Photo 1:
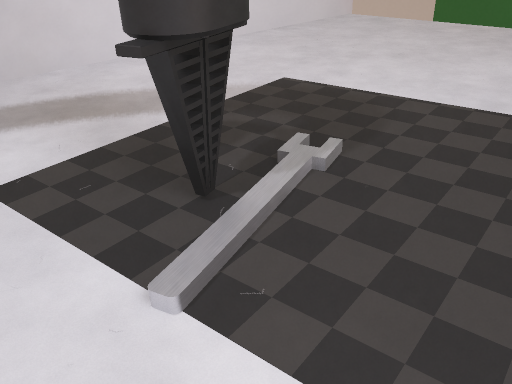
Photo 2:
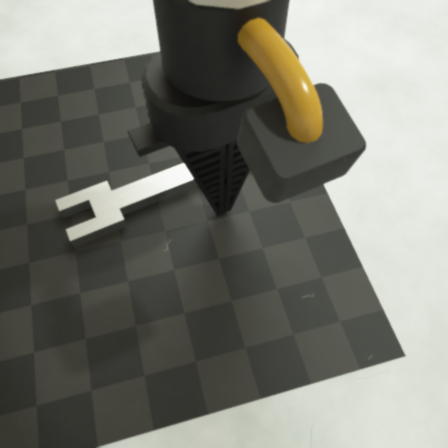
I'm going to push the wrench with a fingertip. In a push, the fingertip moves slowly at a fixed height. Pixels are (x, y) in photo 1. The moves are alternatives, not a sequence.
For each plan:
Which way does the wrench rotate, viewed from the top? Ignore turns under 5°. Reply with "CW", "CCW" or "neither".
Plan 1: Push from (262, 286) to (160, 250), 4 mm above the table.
CW
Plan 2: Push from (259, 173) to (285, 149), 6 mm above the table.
neither
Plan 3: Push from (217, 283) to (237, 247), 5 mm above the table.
neither
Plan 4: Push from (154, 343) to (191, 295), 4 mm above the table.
neither
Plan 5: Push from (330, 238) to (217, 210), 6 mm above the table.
CW
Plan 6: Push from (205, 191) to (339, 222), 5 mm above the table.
CCW
